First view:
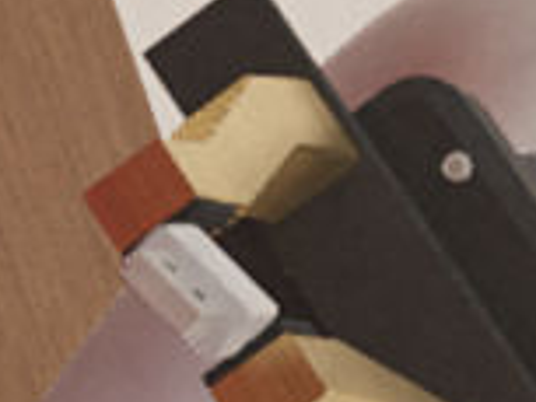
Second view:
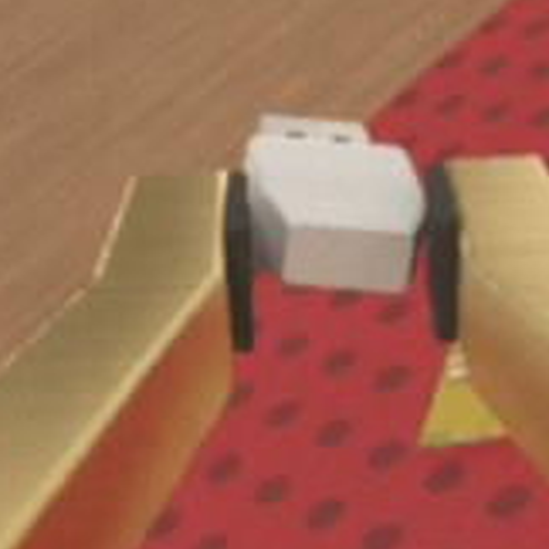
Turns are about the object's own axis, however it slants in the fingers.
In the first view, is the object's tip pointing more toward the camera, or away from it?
Toward
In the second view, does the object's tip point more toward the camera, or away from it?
Away
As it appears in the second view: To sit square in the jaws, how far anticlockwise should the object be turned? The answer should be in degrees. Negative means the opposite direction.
11
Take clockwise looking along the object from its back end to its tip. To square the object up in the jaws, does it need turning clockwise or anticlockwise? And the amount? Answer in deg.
11 deg anticlockwise
